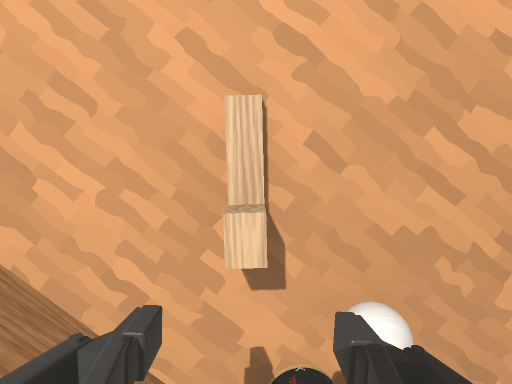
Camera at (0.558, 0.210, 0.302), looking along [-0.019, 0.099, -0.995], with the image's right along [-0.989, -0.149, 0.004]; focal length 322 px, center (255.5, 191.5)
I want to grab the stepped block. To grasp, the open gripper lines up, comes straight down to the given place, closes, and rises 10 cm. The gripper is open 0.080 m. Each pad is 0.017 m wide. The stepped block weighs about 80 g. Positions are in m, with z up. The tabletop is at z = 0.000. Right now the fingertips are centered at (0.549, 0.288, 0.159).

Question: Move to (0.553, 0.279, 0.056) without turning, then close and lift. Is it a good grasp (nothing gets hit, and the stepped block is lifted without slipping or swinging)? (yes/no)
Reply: yes

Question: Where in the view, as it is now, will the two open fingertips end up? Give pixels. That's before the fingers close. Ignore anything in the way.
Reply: (196, 245) and (298, 249)
